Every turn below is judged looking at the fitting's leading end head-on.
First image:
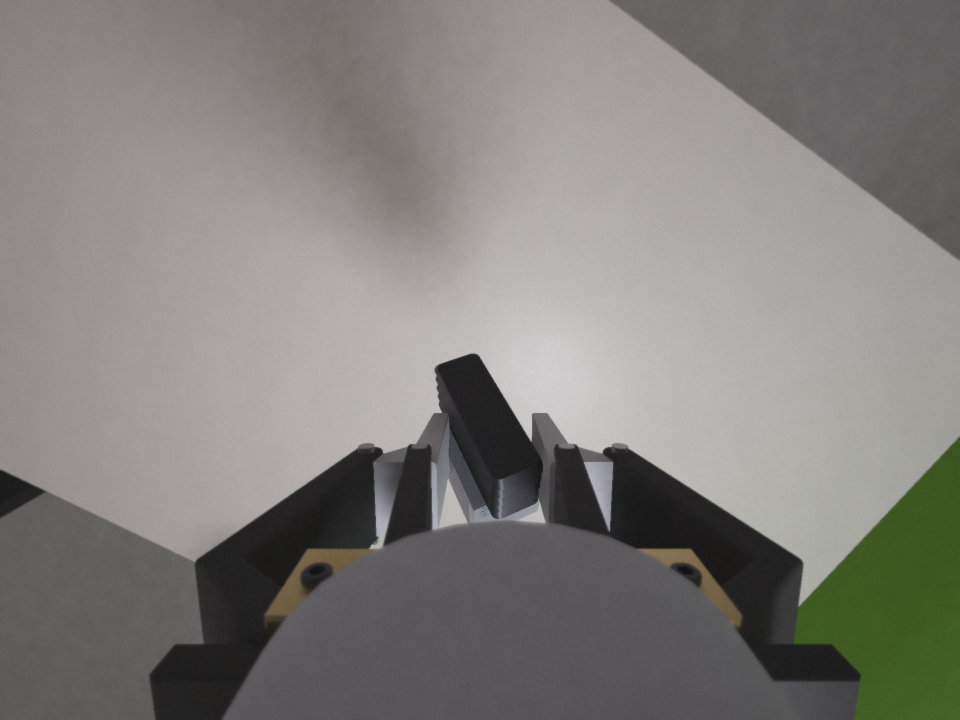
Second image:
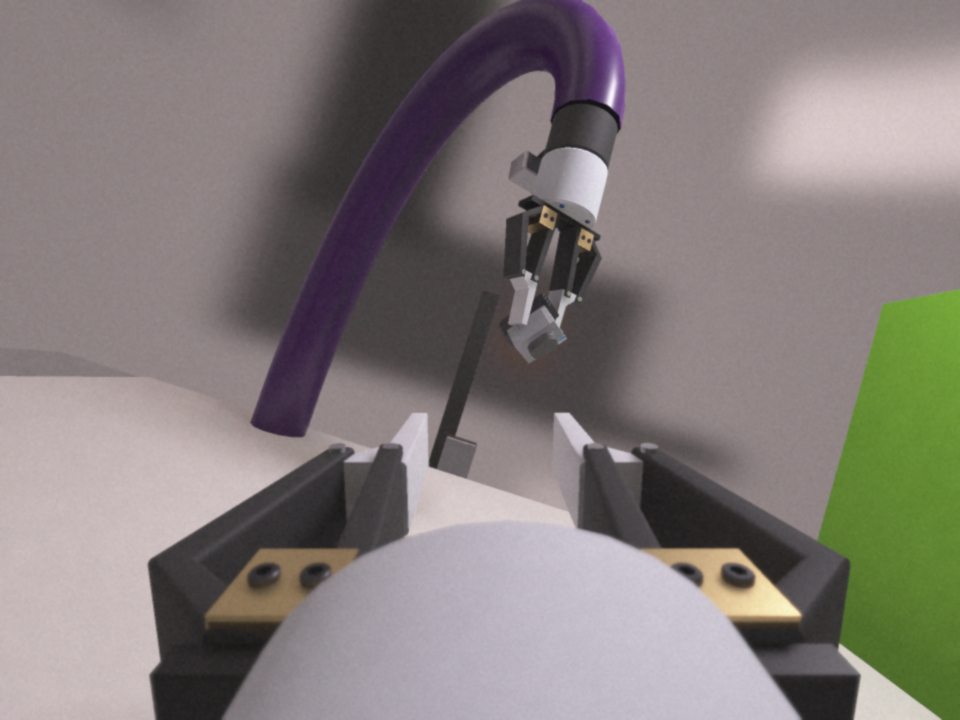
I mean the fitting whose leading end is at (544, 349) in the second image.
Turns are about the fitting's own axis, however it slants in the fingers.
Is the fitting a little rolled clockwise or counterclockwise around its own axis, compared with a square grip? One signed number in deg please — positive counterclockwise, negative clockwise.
-24
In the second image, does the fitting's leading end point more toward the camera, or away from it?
Toward
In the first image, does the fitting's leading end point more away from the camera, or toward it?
Away
